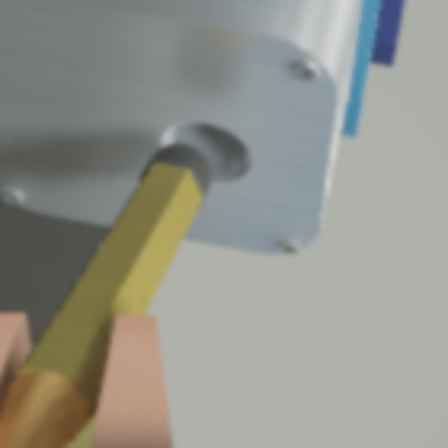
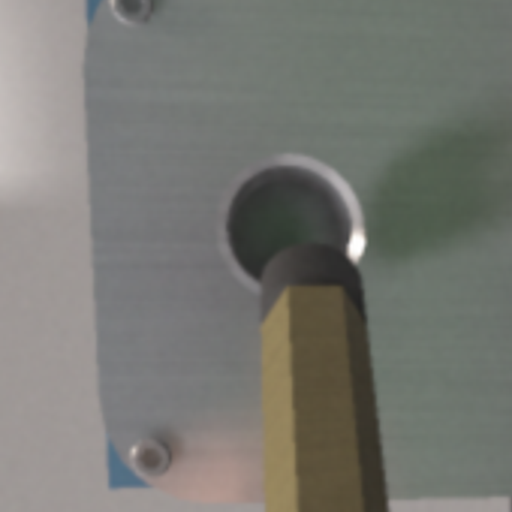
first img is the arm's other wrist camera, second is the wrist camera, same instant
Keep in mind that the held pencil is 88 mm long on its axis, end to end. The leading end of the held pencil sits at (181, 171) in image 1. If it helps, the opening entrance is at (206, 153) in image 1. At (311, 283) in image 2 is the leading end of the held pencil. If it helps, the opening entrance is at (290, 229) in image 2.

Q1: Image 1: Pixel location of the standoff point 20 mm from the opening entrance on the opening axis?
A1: (179, 246)

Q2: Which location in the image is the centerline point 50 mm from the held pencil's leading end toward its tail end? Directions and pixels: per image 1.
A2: (93, 325)

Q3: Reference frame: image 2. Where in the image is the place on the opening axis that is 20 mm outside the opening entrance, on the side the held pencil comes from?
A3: (293, 224)

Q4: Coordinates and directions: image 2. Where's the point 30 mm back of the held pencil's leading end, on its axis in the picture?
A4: (323, 445)

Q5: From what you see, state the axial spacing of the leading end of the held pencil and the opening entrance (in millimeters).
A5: 9.0 mm

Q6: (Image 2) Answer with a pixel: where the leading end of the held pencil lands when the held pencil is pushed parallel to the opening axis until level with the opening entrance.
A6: (309, 282)

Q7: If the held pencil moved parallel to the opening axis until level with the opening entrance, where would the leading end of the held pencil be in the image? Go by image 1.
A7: (194, 130)

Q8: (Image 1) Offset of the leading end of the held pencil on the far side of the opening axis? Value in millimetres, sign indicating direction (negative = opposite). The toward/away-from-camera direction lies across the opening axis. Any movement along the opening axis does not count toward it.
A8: -5.4

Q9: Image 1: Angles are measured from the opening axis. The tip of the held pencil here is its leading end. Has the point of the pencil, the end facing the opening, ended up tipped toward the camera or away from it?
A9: Away from it

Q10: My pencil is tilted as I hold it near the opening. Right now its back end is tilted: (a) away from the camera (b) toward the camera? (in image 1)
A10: b

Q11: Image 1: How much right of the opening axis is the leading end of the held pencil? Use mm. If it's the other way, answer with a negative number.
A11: -3.1

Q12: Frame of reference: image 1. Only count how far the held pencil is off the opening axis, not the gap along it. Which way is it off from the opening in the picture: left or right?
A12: Left

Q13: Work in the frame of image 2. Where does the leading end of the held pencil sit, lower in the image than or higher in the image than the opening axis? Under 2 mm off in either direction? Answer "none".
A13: lower

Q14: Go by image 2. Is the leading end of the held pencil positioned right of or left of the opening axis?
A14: right

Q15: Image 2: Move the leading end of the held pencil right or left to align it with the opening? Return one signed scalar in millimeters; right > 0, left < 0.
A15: -1.9
